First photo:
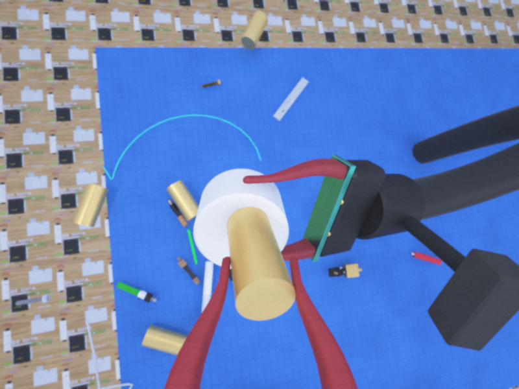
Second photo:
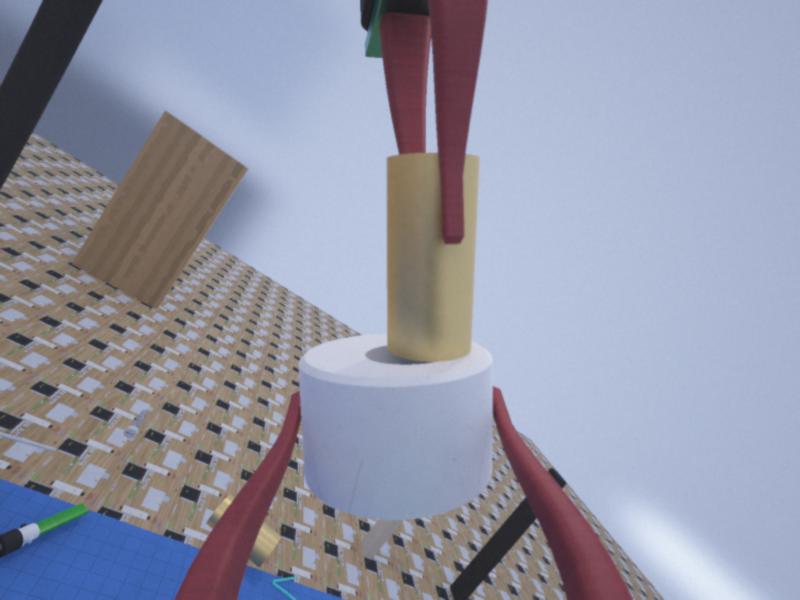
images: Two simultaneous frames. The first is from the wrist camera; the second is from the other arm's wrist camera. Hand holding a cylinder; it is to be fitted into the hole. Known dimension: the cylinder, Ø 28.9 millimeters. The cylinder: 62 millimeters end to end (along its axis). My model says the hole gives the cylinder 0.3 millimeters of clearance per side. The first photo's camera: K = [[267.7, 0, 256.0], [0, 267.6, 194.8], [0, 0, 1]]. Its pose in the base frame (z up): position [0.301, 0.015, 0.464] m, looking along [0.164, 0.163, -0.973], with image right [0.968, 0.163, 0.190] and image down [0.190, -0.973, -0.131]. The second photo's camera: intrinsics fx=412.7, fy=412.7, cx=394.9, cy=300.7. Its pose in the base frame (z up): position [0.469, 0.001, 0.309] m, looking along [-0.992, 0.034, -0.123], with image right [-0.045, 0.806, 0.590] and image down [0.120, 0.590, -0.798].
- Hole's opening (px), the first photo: (248, 232)
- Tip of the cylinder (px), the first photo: (248, 225)
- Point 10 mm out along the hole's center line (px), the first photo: (248, 241)
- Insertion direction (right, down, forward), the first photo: [-0.05, -0.49, 0.87]
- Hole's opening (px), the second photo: (408, 353)
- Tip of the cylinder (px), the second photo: (428, 346)
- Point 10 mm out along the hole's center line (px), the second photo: (407, 324)
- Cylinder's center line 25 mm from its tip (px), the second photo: (430, 274)
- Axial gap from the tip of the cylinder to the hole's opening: 1.8 mm
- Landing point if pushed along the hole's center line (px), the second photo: (428, 351)
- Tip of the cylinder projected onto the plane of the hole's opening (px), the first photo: (248, 223)

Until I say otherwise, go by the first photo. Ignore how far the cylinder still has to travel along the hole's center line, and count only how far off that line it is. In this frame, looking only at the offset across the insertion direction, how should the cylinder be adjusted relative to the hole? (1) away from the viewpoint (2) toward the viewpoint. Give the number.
1

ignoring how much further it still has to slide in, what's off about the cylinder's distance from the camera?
it's too close

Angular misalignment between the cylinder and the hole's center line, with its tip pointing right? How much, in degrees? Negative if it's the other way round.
-6.5

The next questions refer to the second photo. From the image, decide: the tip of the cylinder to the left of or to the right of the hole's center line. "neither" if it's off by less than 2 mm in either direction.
Right

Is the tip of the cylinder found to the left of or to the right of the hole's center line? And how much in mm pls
7.1 mm right
